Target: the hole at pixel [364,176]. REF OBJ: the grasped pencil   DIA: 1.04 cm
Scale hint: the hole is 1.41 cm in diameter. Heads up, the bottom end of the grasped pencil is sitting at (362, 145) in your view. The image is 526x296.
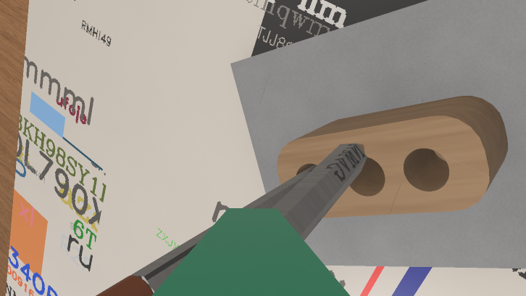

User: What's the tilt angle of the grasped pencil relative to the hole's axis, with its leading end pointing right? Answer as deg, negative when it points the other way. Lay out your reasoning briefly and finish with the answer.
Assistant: Leading end at (362, 145)
50 mm back along its center line: (304, 207)
If it were straight, that would be at (282, 196)
The difference has a component of 22.0 px right
At about 3.69 px/mm, that's 22.0 / 3.69 = 6.0 mm
Its tail end leans asin(6.0 / 50) = 7° that way, so its leading end points left
Answer: -7
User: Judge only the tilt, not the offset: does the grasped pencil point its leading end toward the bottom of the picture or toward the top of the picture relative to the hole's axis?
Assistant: Up
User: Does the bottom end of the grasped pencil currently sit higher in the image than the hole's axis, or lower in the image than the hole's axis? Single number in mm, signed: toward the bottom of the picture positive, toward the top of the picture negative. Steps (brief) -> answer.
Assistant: Leading end at (362, 145), hole at (364, 176)
Gap along the axis ≈ 2.9 mm
Pushed straight in, it lands at (365, 143)
Its miss has a component of 33.1 px toward the top of the picture
Scale that way ≈ 2.82 px/mm
Offset = 33.1 / 2.82 = 11.7 mm
Answer: -11.7
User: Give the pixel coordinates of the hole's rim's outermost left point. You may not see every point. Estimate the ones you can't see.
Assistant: (345, 172)
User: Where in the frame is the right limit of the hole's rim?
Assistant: (384, 180)
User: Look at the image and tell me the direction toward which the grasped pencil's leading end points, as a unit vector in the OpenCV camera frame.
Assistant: [0.46, -0.28, 0.84]
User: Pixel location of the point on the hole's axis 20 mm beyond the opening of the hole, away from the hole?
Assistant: (339, 196)
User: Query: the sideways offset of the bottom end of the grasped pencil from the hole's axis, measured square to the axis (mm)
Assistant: 11.7
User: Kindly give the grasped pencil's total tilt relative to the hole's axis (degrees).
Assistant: 7
